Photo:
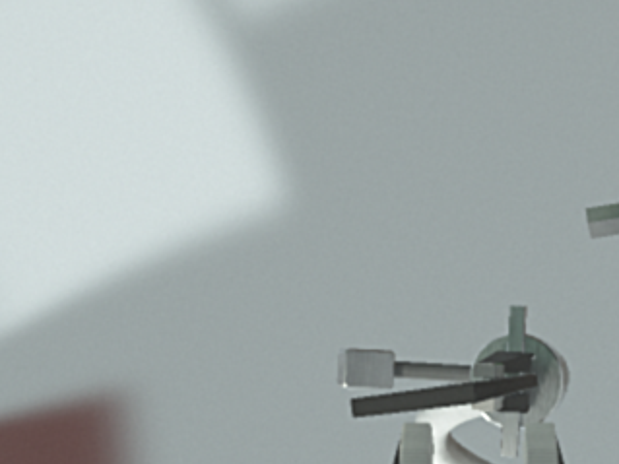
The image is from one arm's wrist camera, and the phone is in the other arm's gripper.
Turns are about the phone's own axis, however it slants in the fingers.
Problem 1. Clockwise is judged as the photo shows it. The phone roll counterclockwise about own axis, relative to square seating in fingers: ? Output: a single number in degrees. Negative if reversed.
12

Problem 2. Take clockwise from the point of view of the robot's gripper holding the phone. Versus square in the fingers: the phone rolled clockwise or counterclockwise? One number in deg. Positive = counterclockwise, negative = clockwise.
-12

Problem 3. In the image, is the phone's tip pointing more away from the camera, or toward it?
Toward

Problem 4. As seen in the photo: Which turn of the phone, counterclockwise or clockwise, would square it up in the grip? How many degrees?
12° clockwise
